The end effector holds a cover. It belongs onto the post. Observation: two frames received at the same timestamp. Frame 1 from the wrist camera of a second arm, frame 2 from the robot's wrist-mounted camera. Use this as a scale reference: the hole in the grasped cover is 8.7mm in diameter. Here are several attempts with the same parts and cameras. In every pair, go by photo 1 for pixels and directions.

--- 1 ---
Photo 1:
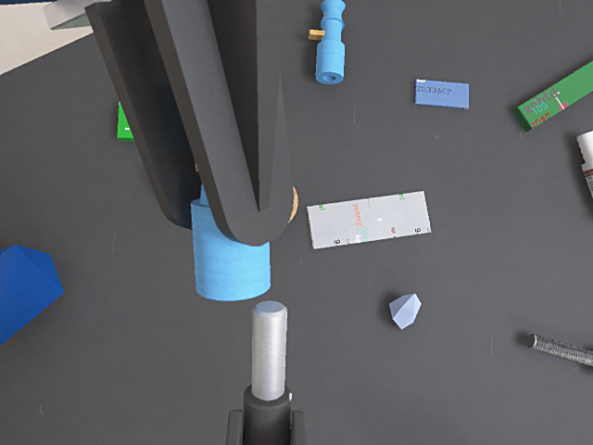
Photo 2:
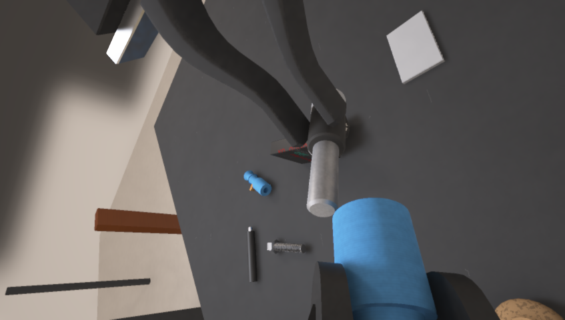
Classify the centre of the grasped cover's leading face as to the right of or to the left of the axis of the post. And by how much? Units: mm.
Left, 9 mm
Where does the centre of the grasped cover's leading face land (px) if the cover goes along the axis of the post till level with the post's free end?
(233, 293)
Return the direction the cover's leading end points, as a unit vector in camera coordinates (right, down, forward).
[0.01, 0.98, 0.21]

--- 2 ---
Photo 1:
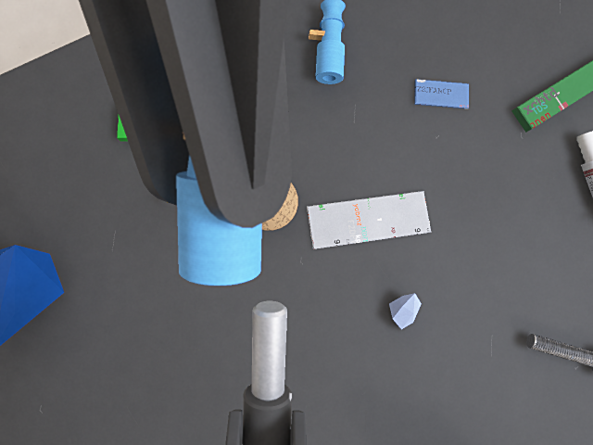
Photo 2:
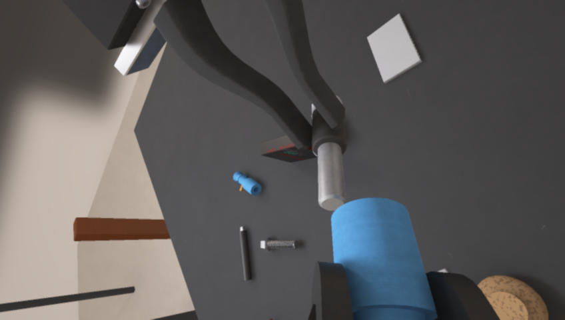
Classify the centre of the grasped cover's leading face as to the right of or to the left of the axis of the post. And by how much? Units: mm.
Left, 12 mm
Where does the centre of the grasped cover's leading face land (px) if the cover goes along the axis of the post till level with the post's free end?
(220, 308)
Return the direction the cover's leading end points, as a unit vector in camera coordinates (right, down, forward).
[-0.04, 0.97, 0.24]

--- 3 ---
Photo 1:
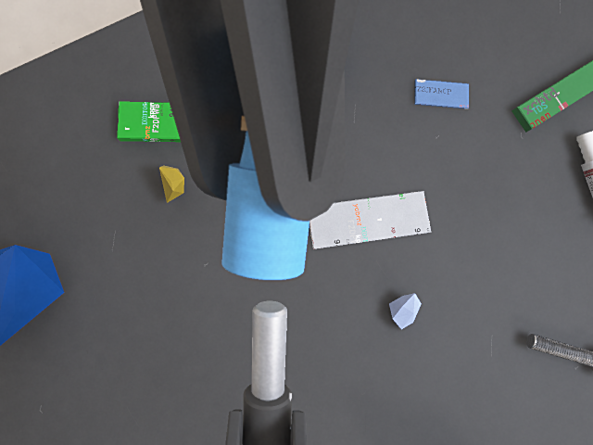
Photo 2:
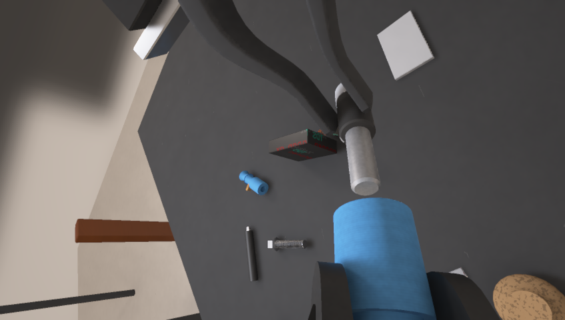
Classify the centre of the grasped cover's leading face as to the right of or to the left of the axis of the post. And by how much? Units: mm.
Left, 2 mm
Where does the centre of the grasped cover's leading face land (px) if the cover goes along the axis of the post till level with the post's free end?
(262, 312)
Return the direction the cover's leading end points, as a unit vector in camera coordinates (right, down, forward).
[-0.11, 0.98, 0.19]

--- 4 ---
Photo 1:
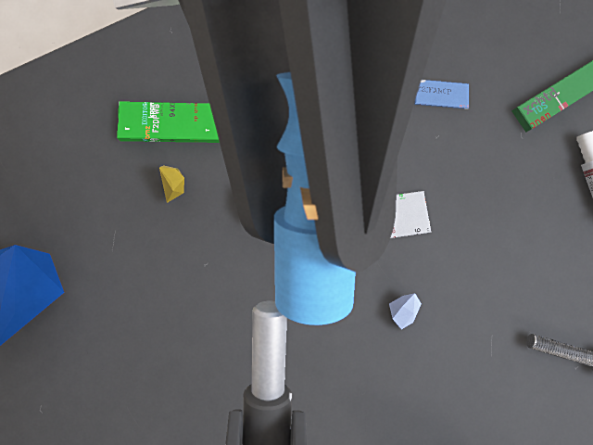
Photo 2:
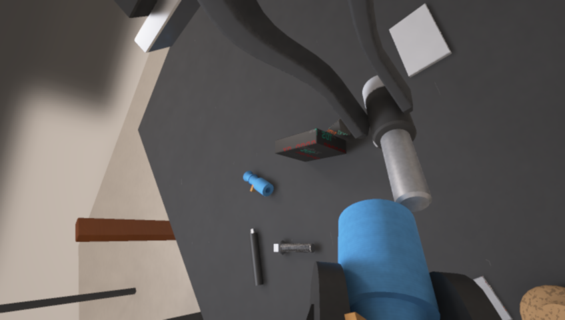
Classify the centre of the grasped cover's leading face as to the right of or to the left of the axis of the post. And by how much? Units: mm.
Right, 11 mm
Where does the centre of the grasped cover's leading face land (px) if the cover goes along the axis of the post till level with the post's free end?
(313, 308)
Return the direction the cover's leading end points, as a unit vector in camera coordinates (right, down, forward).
[-0.01, 0.92, 0.40]
